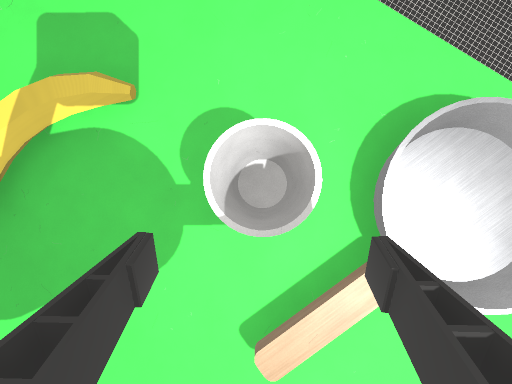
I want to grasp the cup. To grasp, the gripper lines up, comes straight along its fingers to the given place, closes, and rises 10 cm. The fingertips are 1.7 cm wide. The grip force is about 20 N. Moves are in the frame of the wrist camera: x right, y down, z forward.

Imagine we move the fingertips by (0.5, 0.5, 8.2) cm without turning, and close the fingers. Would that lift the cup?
No
